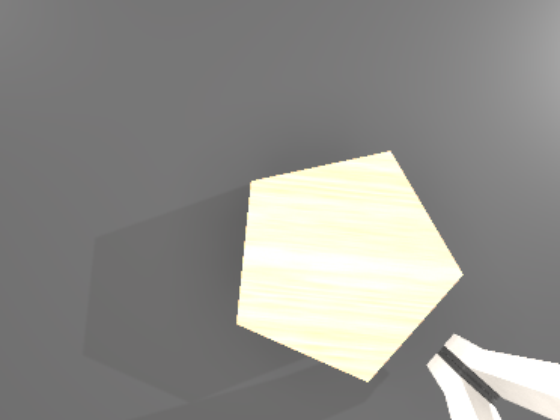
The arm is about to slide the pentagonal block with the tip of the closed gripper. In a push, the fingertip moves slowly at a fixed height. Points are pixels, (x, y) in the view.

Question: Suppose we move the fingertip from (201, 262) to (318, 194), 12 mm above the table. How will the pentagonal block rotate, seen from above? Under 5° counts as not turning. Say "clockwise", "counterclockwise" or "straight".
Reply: clockwise
